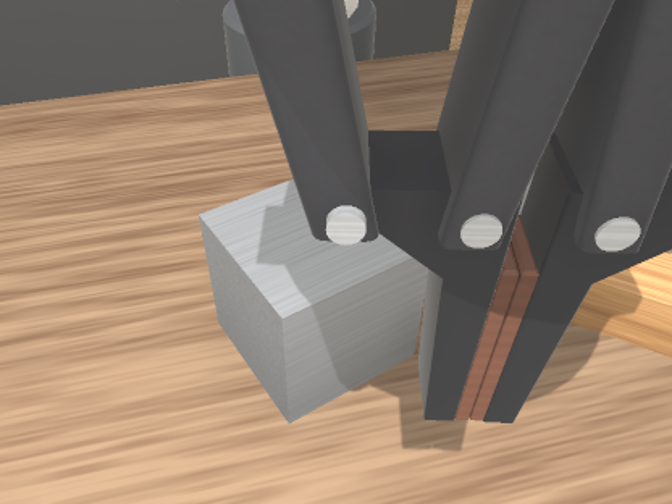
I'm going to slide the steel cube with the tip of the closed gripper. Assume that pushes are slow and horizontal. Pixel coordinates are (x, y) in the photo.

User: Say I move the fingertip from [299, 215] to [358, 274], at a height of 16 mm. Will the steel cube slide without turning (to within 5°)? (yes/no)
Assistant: no
